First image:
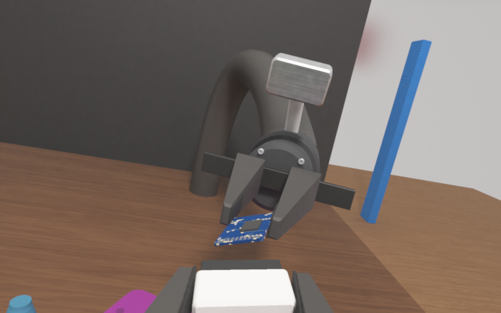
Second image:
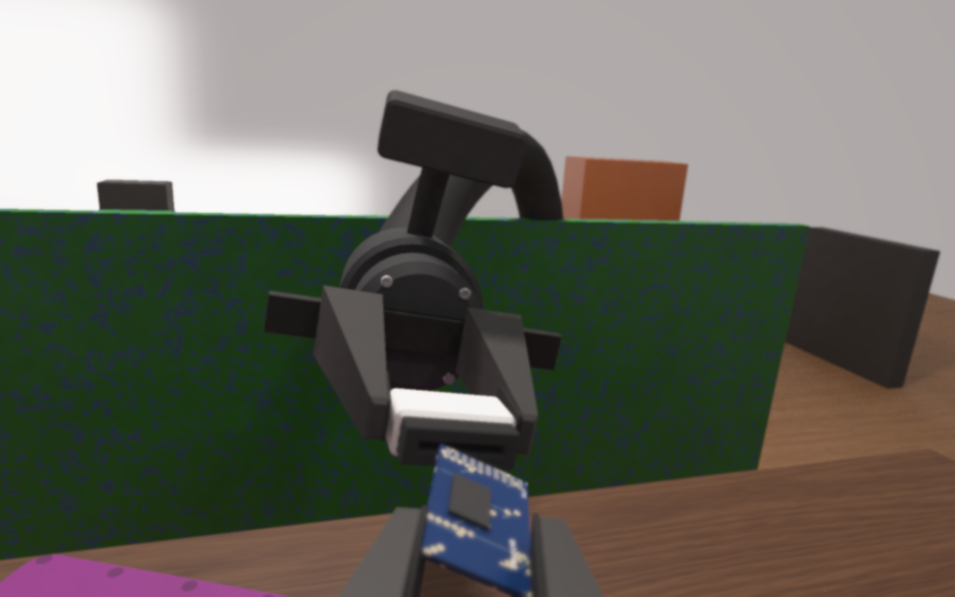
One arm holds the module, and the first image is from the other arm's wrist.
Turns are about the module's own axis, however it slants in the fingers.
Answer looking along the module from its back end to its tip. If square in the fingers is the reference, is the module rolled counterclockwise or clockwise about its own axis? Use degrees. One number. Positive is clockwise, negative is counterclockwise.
23.6
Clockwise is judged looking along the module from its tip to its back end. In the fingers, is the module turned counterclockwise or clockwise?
Counterclockwise
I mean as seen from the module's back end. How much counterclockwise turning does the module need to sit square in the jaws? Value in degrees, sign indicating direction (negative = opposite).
23.6
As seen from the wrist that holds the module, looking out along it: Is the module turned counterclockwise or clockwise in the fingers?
Clockwise
